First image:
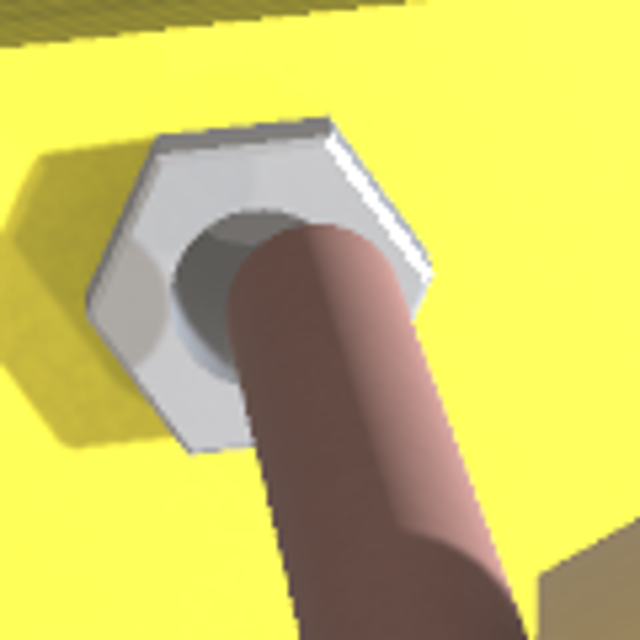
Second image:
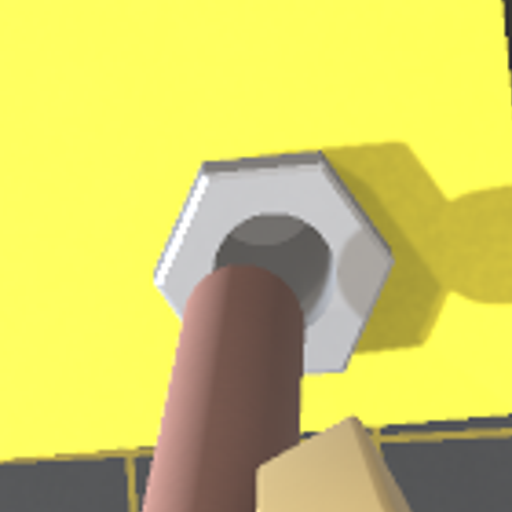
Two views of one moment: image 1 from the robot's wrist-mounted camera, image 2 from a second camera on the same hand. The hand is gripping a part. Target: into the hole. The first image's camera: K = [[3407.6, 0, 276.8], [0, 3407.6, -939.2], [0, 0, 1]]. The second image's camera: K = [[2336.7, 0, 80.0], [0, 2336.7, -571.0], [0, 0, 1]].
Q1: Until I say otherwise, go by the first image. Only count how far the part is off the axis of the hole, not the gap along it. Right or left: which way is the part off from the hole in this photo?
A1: It's off to the right.
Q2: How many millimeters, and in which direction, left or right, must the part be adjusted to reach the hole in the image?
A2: 3 mm, left
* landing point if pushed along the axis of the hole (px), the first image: [308, 266]
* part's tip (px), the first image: [314, 311]
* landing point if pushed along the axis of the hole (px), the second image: [240, 296]
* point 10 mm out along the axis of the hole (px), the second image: [281, 326]
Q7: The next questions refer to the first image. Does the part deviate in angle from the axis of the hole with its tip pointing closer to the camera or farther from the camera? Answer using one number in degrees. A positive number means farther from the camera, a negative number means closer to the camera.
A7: -2
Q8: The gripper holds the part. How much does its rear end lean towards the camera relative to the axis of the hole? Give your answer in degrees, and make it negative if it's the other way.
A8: -2
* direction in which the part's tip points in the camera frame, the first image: [-0.11, -0.05, 0.99]
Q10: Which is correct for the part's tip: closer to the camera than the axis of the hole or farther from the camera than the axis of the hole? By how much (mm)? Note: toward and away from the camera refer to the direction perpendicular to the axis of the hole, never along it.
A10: 1 mm closer
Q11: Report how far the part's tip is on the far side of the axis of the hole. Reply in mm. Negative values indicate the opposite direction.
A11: -1
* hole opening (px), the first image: [259, 298]
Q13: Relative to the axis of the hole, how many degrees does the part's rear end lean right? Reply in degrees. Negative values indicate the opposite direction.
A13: +4
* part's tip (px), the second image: [243, 326]
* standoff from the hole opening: 6 mm
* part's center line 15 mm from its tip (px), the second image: [233, 406]
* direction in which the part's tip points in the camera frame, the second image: [0.11, 0.05, 0.99]
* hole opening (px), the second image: [274, 274]
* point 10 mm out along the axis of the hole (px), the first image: [266, 381]
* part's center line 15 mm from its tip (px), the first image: [357, 455]
